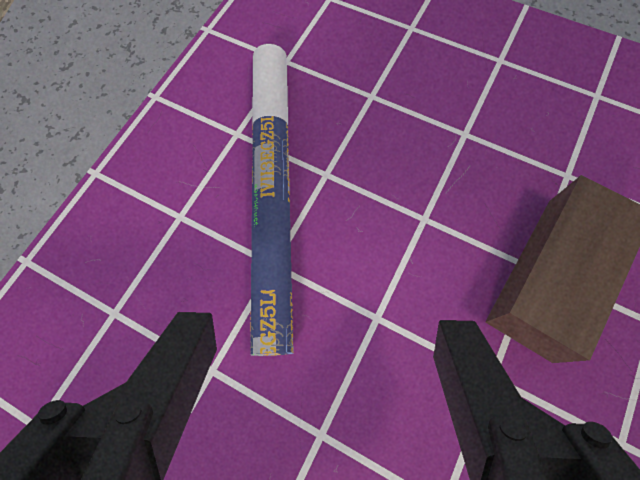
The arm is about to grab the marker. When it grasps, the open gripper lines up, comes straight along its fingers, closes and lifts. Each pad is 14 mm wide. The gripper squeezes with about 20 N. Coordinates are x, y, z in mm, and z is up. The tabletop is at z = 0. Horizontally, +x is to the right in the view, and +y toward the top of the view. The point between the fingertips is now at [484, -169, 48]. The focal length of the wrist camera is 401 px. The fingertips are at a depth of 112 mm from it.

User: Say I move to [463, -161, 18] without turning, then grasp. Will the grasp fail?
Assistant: Yes
